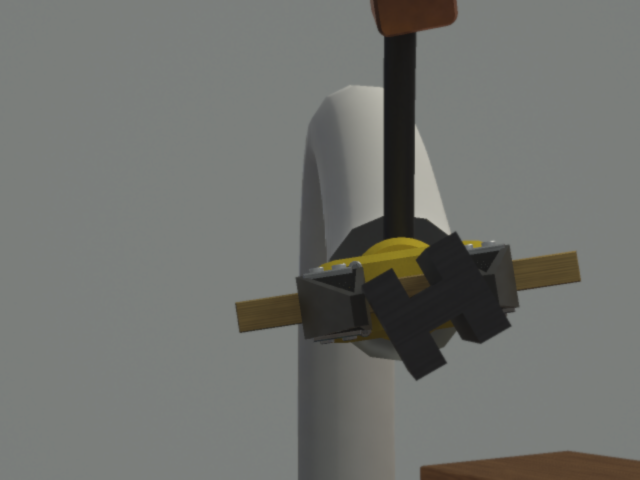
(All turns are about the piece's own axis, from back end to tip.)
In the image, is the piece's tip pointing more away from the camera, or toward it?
toward
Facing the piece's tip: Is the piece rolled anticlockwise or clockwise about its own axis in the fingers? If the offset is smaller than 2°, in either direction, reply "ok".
anticlockwise
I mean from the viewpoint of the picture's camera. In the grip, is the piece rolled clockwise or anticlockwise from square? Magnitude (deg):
anticlockwise, 21°
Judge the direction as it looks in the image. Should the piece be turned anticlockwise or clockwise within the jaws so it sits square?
clockwise
